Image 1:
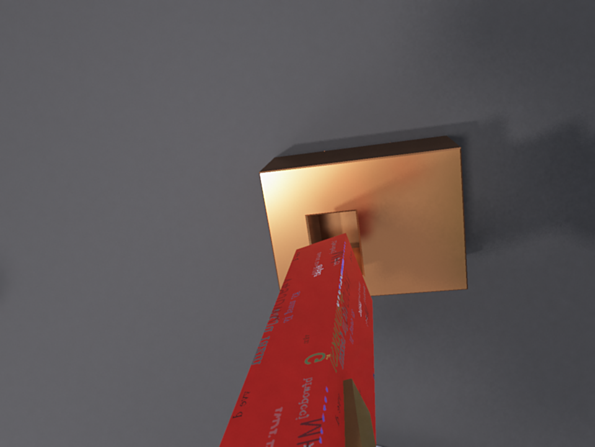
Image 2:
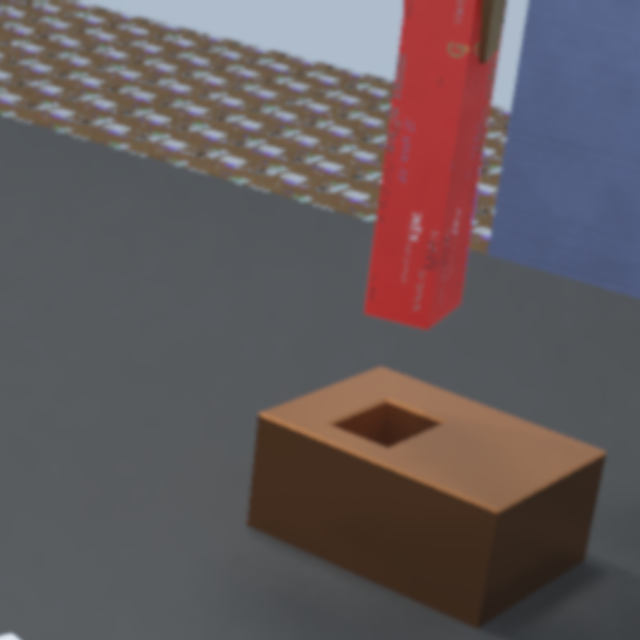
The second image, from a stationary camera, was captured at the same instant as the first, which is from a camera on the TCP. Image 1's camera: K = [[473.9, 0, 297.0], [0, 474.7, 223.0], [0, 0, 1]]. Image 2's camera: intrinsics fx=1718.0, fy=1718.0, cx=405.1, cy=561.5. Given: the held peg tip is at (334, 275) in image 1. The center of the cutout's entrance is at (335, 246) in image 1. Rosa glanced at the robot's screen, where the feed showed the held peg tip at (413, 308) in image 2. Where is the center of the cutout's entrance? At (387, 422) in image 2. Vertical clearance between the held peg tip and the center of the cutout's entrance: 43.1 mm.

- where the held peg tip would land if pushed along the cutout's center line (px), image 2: (396, 423)
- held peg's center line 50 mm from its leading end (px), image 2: (433, 166)
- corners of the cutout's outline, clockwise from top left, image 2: (328, 423), (387, 399), (444, 421), (387, 446)
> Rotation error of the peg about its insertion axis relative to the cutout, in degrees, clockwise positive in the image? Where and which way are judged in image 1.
-14
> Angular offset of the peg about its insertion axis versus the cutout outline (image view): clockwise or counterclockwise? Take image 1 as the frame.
counterclockwise
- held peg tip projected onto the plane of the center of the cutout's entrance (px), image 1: (339, 242)
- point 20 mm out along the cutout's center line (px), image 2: (394, 370)
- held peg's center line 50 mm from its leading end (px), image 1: (325, 334)
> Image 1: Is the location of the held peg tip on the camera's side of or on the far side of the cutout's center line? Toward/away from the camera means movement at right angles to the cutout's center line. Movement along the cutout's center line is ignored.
camera's side
